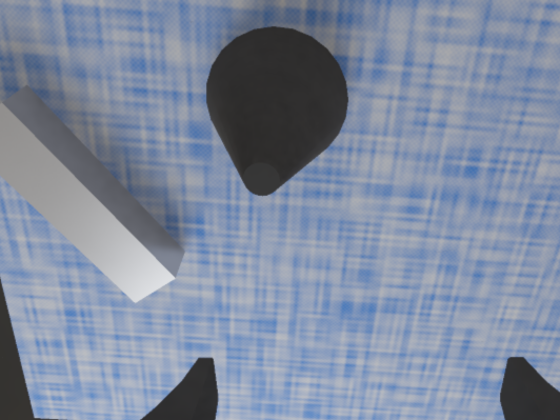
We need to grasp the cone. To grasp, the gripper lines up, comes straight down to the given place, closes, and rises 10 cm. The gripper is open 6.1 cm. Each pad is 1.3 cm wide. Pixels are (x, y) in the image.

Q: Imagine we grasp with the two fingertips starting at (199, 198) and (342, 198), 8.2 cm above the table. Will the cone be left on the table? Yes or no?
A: Yes
